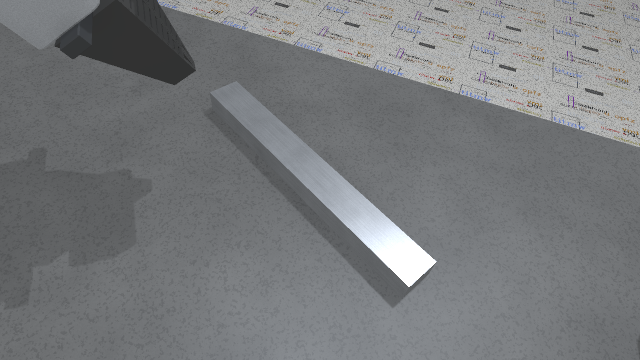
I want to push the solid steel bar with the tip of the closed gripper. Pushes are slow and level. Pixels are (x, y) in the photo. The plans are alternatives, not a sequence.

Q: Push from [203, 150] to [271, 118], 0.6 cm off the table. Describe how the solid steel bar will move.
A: It slides, and turns clockwise by about 15° (seen from above).

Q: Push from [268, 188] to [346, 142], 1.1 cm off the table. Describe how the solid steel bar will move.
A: It slides, and turns clockwise by about 25° (seen from above).

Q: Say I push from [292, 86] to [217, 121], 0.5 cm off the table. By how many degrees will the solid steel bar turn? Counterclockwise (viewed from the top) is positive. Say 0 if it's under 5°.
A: 24
